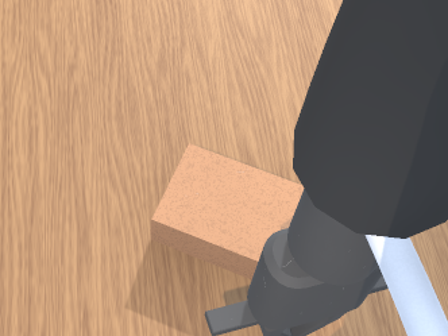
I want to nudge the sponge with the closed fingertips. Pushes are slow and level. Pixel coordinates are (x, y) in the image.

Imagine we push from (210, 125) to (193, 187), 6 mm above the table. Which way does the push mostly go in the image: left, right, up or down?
down

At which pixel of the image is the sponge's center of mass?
(238, 217)

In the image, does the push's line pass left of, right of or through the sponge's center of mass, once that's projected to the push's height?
Left of it

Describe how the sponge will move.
It slides, and turns counterclockwise by about 20° (seen from above).
